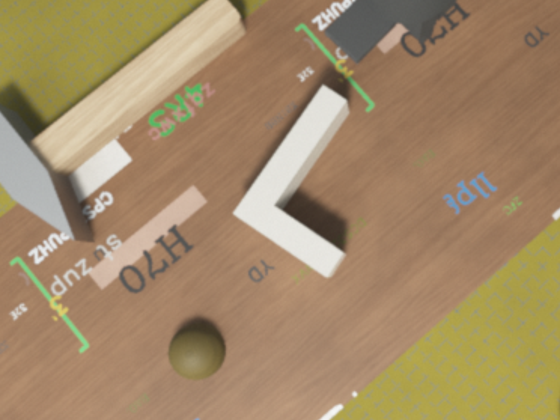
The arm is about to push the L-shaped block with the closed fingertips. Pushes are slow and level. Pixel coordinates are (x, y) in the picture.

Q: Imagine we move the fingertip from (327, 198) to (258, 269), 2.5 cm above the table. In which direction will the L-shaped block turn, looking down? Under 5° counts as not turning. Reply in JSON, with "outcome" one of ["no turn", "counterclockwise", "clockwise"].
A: {"outcome": "clockwise"}
